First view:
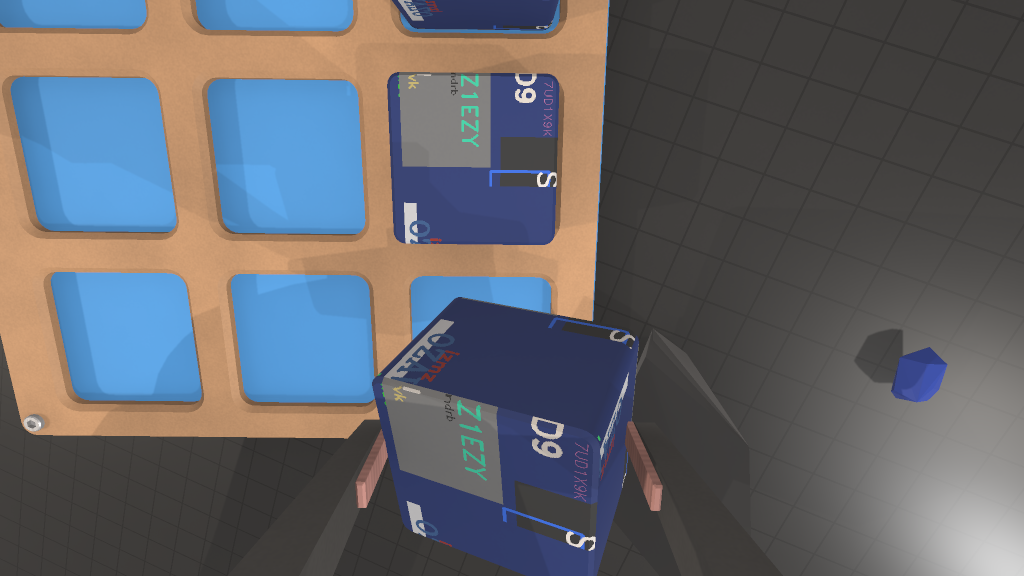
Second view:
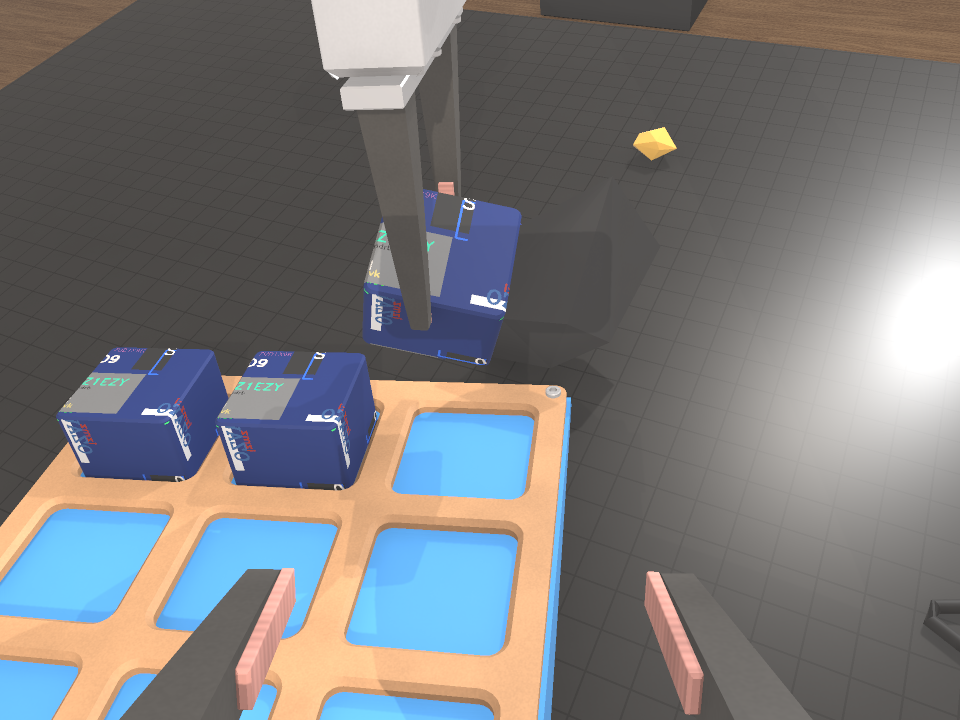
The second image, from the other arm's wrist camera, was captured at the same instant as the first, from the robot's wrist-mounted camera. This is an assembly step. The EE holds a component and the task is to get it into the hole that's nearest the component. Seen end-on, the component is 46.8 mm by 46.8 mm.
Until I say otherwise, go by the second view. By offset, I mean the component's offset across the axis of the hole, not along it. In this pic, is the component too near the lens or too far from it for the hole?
Too far
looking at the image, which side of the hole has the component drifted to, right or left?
left
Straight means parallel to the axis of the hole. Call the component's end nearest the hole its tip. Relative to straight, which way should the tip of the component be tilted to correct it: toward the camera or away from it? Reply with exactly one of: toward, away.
toward
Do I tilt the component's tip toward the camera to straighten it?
Yes.
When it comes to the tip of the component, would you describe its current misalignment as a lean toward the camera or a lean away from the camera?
Away
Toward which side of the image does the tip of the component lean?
Left
